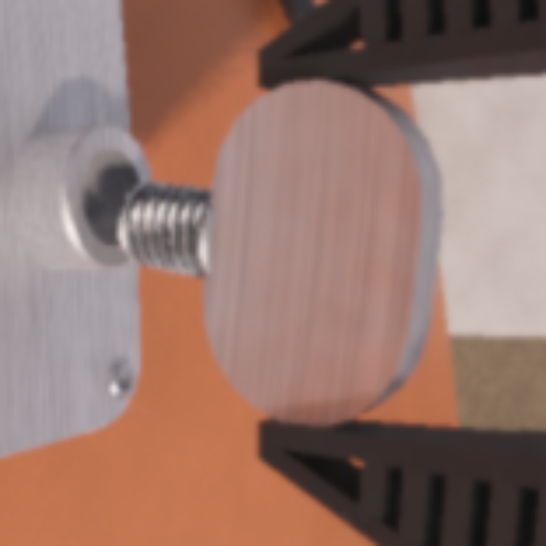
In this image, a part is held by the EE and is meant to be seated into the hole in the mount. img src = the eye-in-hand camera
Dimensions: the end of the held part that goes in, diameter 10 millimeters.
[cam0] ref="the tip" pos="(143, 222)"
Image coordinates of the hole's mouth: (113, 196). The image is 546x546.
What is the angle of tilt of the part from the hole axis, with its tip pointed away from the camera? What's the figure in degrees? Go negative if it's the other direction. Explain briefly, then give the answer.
If it were straight, the part would be seen about 53° from end-on
It's seen about 54° from end-on
Its back end leans 54 - 53 = 1° farther from the camera, so its tip points closer to the camera
=> -1

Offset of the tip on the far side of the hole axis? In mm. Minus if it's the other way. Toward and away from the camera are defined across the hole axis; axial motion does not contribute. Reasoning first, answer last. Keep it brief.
Tip at (143, 222), hole at (113, 196)
Gap along the axis ≈ 0.9 mm
Pushed straight in, it lands at (137, 222)
Its miss has a component of 23.0 px farther from the camera
Scale that way ≈ 5.44 px/mm
Offset = 23.0 / 5.44 = 4.2 mm
=> 4.2

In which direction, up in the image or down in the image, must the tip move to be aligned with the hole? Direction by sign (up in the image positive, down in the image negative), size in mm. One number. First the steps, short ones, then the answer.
Tip at (143, 222), hole at (113, 196)
Gap along the axis ≈ 0.9 mm
Pushed straight in, it lands at (137, 222)
Its miss has a component of 26.6 px down in the image
Scale that way ≈ 8.84 px/mm
Offset = 26.6 / 8.84 = 3.0 mm
=> 3.0

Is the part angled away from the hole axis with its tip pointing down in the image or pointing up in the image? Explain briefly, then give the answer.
Tip at (143, 222)
30 mm back along its center line: (379, 264)
If it were straight, that would be at (380, 216)
The difference has a component of 48.2 px down in the image
At about 10.27 px/mm, that's 48.2 / 10.27 = 4.7 mm
Its back end leans asin(4.7 / 30) = 9° that way, so its tip points up in the image
=> Up
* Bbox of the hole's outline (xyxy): [81, 148, 142, 245]
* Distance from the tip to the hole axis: 5.2 mm
